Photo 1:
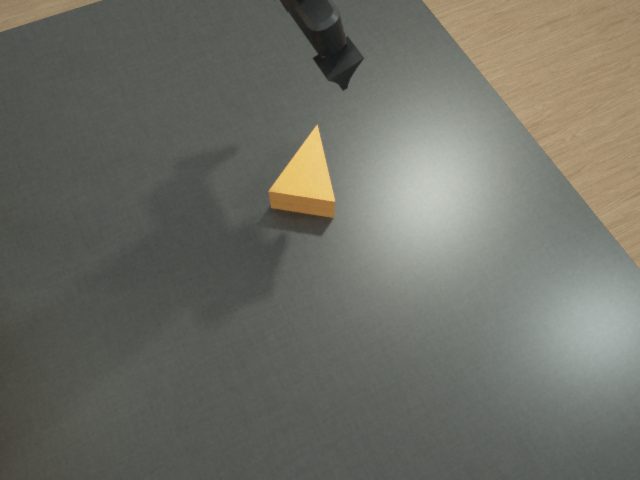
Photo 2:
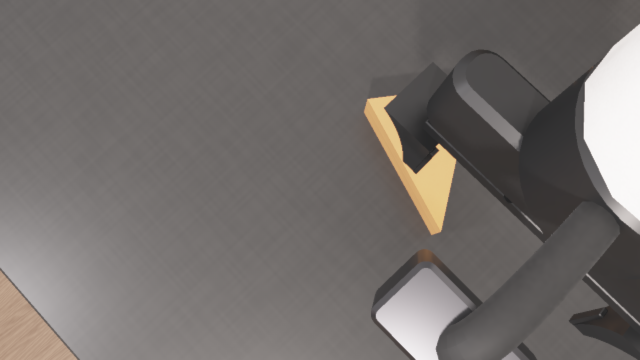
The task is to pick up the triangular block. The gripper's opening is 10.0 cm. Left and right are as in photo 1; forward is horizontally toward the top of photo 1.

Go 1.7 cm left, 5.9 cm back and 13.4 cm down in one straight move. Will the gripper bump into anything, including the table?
Yes.
